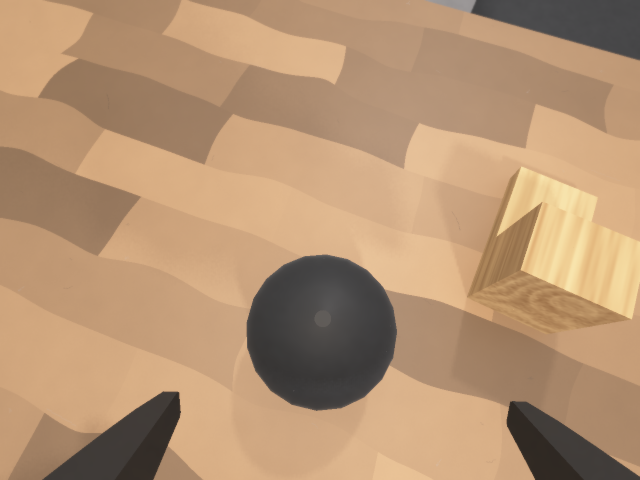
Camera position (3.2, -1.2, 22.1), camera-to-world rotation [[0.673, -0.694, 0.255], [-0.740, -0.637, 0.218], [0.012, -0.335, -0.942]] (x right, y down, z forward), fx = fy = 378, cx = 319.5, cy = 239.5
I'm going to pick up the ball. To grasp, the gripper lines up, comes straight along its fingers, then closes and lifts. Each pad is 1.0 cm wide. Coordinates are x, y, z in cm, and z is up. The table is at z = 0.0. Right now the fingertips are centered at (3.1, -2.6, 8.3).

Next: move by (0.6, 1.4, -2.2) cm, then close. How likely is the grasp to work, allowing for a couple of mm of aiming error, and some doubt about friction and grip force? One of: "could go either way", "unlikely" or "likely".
unlikely

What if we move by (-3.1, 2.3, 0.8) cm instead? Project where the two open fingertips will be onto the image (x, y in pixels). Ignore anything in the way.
(45, 431) and (404, 441)

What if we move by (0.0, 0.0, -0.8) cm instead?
(187, 400) and (497, 409)

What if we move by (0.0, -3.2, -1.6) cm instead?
(255, 465) and (563, 474)
